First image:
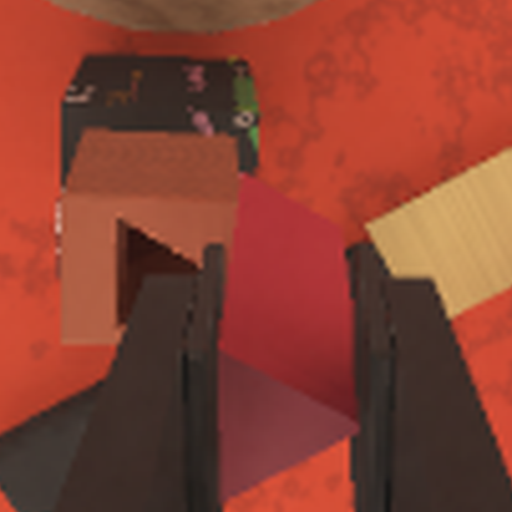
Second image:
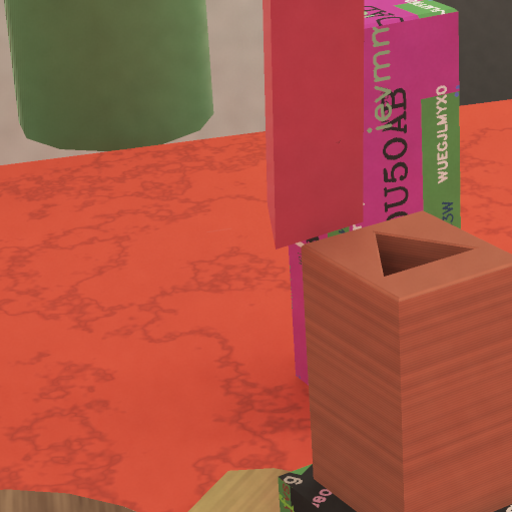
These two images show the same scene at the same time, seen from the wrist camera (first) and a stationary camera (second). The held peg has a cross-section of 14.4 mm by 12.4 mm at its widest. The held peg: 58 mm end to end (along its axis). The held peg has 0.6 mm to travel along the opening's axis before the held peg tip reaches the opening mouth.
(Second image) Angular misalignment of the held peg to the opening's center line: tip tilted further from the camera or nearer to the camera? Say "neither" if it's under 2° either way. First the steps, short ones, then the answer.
Tip at x=302, y=224
30 mm back along its center line: x=299, y=11
If it were straight, that would be at x=290, y=7
The difference has a component of 3.4 px nearer to the camera
At about 1.99 px/mm, that's 3.4 / 1.99 = 1.7 mm
Its rear end leans asin(1.7 / 30) = 3° that way, so its tip points further from the camera
Answer: Further
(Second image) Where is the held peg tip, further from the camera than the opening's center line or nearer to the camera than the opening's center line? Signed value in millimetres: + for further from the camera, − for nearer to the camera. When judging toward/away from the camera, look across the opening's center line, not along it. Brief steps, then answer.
The second image: tip at x=302, y=224, opening at x=411, y=251
The first image: tip at x=275, y=226, opening at x=150, y=274
Let g be the gap along the axis, d the offset away from the second image's camera, and s the offset to the right in the second image
s ≈ -14.4 mm
In the second image it looks 3.9 mm out along the axis: 0.92 g + 0.39 d + 0.01 s = 3.9
In the first image it looks 15.0 mm across the axis (right is positive): 0.87 d - 0.49 s = 15.0
Solving: g = 0.5 mm, d = 9.1 mm
Answer: +9.1
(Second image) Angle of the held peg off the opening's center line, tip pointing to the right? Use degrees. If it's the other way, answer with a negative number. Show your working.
Tip at x=302, y=224
30 mm back along its center line: x=299, y=11
If it were straight, that would be at x=290, y=7
The difference has a component of 9.0 px to the right
At about 7.87 px/mm, that's 9.0 / 7.87 = 1.1 mm
Its rear end leans asin(1.1 / 30) = 2° that way, so its tip points to the left
Answer: -2
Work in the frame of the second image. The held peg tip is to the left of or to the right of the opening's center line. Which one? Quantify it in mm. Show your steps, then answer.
Tip at x=302, y=224, opening at x=411, y=251
Gap along the axis ≈ 0.6 mm
Pushed straight in, it lands at x=302, y=229
Its miss has a component of 108.5 px to the left
Scale that way ≈ 7.52 px/mm
Offset = 108.5 / 7.52 = 14.4 mm
Answer: 14.4 mm left
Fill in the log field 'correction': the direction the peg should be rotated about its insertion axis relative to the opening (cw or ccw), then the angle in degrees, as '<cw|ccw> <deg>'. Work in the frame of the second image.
cw 3
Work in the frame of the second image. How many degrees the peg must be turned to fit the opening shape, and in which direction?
3° clockwise
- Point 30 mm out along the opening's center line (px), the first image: x=141, y=368
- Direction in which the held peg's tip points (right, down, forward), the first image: [0.00, -0.31, 0.95]
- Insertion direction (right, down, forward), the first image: [-0.07, -0.31, 0.95]
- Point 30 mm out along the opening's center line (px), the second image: x=406, y=27
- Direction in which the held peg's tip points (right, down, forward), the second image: [-0.03, 0.89, 0.45]
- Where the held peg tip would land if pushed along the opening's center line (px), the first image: x=275, y=225
